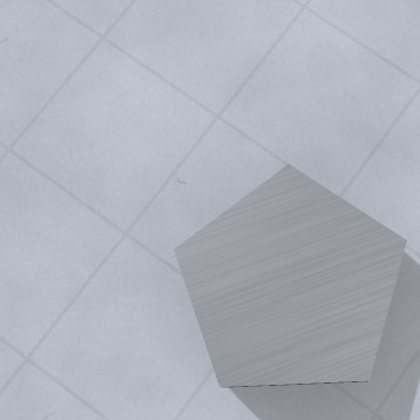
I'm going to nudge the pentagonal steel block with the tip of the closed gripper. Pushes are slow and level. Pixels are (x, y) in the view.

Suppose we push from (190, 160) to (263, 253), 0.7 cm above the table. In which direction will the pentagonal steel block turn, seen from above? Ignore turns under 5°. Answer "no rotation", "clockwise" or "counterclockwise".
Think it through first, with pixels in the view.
In the view, it goes mostly down.
The center of mass is at (293, 286).
The push's line passes through the center of mass.
Pushing down, through the center of mass, slides it with almost no turn.
Answer: no rotation
